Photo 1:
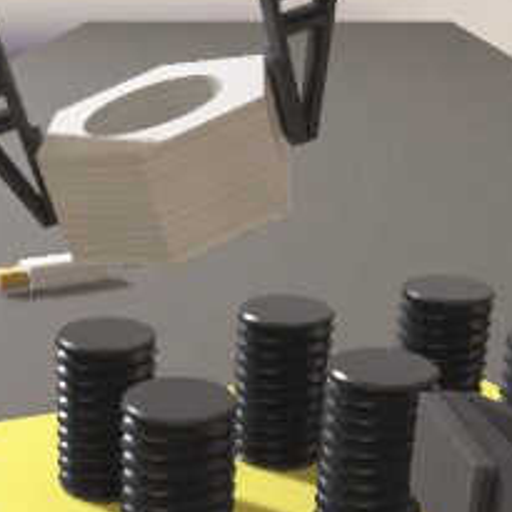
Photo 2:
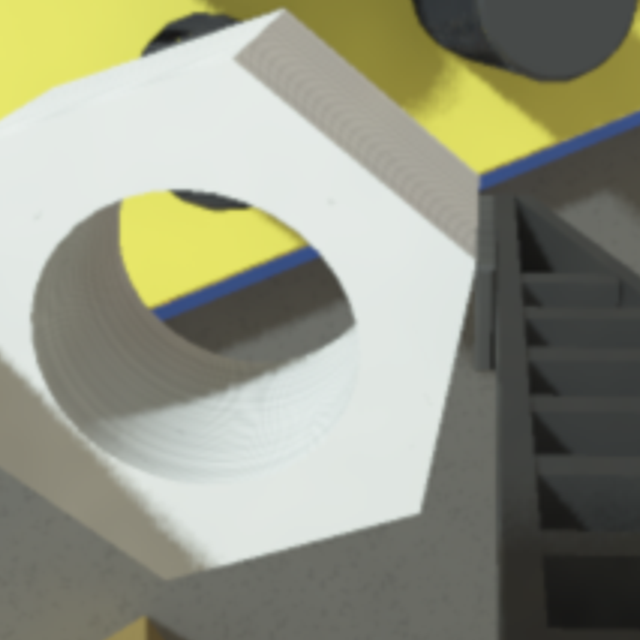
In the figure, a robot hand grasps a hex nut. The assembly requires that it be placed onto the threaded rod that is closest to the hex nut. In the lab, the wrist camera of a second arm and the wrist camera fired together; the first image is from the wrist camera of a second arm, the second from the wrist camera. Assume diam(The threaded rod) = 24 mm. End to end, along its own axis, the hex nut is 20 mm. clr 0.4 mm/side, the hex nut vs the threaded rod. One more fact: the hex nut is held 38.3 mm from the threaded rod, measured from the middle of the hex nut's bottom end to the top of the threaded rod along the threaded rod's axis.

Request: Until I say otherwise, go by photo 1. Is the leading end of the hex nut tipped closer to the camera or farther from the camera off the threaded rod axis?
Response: farther

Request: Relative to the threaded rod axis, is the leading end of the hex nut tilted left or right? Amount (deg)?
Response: right, 17°

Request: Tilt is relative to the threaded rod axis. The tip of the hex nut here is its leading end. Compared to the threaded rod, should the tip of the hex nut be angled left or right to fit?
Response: Left.

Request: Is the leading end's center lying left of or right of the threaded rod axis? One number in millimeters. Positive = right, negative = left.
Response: -0.3

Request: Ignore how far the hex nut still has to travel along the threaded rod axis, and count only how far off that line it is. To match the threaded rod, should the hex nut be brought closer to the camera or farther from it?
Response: Farther
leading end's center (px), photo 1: x=183, y=212
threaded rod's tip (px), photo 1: x=180, y=396
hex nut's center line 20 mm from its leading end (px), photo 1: x=152, y=106
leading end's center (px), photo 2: x=252, y=244
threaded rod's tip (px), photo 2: x=228, y=121
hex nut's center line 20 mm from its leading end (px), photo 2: x=196, y=342
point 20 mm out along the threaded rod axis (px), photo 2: x=241, y=147
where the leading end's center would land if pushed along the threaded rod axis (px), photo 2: x=223, y=169
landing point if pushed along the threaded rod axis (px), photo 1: x=178, y=409
